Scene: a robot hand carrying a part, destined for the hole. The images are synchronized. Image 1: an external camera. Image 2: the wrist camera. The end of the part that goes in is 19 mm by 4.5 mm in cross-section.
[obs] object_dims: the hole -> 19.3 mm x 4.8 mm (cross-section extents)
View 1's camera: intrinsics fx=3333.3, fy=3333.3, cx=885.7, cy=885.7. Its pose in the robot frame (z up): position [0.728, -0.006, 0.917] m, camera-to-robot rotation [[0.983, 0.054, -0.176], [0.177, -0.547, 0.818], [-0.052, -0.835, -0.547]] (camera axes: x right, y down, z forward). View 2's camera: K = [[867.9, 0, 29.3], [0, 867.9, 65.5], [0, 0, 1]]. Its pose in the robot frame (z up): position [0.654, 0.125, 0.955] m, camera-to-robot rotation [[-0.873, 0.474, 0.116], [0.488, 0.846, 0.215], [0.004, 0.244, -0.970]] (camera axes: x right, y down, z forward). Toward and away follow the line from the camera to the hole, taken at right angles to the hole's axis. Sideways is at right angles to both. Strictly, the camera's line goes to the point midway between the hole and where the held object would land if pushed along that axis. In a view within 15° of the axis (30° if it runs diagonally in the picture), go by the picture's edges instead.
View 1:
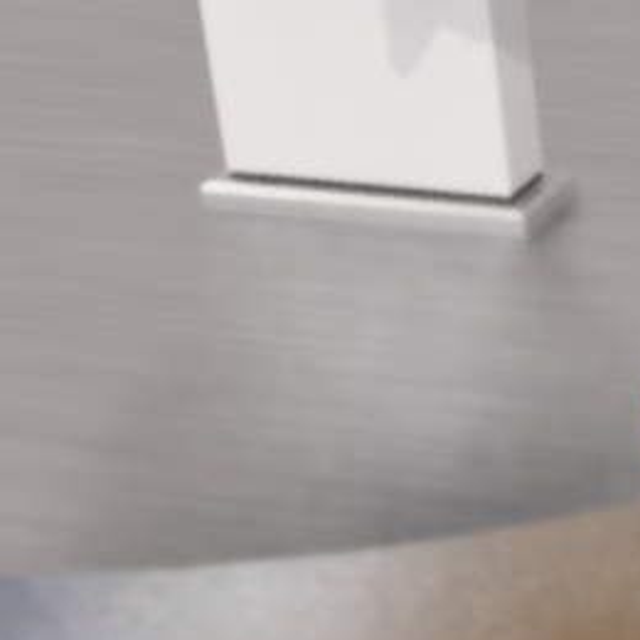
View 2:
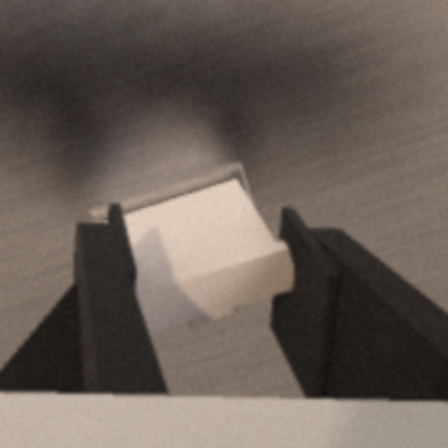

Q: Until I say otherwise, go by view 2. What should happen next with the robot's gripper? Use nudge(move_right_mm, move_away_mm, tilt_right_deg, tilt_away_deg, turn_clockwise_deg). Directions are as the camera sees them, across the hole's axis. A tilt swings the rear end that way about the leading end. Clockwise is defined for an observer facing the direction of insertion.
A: nudge(0.0, 0.0, 0, 0, 0)
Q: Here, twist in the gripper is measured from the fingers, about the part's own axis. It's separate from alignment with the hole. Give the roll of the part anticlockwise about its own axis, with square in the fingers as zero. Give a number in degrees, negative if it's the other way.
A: 21
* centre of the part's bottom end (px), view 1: (385, 173)
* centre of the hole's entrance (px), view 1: (386, 175)
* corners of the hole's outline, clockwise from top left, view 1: (226, 177), (265, 149), (547, 174), (512, 203)
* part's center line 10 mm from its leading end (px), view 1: (362, 11)
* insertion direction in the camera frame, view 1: [0.05, 0.84, 0.55]
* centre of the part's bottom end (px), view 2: (173, 213)
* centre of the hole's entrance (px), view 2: (173, 213)
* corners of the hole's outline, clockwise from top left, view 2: (101, 219), (235, 176), (245, 206), (112, 249)
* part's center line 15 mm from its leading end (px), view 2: (193, 264)
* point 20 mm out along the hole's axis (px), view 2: (201, 283)
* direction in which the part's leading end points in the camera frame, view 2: [0.00, -0.24, 0.97]
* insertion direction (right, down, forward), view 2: [0.00, -0.24, 0.97]
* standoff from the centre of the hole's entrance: 0 mm
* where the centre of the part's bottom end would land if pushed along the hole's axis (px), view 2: (173, 212)
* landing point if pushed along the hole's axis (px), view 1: (385, 176)
